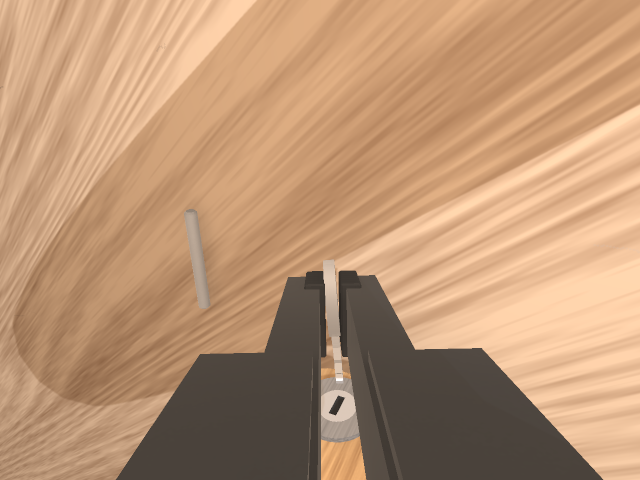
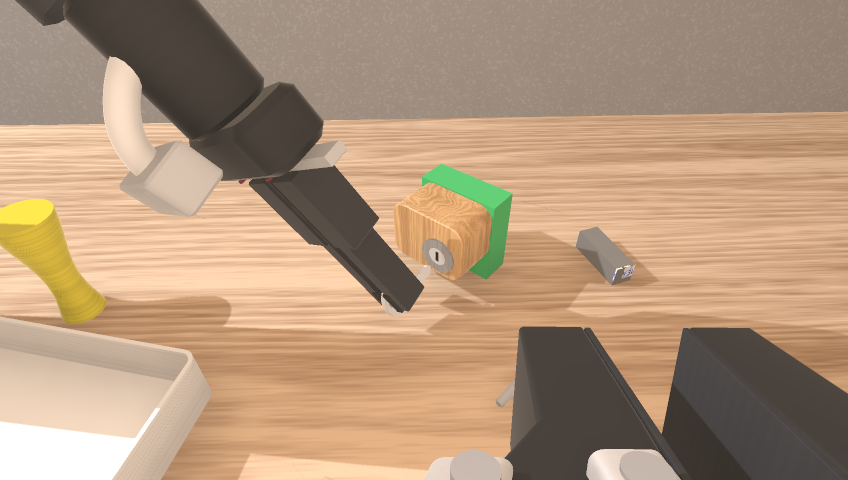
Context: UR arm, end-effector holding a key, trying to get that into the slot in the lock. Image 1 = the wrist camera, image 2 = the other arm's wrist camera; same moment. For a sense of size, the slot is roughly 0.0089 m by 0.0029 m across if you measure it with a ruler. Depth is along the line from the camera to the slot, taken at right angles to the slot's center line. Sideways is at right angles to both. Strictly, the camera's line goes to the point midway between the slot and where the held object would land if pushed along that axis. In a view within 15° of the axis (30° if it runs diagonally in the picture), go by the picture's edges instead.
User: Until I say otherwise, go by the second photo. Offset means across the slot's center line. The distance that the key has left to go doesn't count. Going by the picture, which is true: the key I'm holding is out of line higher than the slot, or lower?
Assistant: lower
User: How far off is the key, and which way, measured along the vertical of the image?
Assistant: 2.0 mm toward the bottom
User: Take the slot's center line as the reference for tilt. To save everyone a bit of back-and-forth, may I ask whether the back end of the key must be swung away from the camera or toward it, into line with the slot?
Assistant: Away
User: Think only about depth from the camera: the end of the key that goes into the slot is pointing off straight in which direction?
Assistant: Away from the camera
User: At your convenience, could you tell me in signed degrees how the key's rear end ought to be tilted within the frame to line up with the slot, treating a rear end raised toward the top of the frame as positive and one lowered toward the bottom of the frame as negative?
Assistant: +2°
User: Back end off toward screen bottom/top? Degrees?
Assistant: Toward screen bottom, 2°
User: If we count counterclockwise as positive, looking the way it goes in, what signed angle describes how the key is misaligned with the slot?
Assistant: 26°
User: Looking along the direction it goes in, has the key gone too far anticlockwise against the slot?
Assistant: Yes
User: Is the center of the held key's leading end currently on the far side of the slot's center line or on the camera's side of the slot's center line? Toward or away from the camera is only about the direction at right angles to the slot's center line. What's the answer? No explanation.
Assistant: Far side
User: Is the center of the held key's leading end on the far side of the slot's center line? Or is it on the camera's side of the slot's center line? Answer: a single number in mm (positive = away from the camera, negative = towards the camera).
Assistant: 2.8
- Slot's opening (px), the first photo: (337, 405)
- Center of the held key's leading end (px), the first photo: (339, 380)
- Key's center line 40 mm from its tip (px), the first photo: (331, 289)
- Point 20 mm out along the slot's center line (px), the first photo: (335, 364)
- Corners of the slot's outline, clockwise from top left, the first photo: (338, 395), (345, 397), (335, 415), (328, 413)
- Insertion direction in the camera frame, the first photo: [0.05, 0.89, 0.46]
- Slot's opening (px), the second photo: (436, 256)
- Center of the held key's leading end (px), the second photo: (429, 266)
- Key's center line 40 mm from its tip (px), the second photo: (393, 300)
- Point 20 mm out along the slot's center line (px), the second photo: (419, 271)
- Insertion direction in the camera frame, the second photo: [0.64, -0.50, 0.58]
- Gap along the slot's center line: 9.1 mm
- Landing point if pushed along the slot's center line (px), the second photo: (437, 260)
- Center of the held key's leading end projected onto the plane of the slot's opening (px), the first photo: (340, 398)
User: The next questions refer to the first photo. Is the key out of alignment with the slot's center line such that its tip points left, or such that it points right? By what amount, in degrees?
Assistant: Right, 3°
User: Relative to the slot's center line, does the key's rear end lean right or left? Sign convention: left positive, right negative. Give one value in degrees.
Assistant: 3
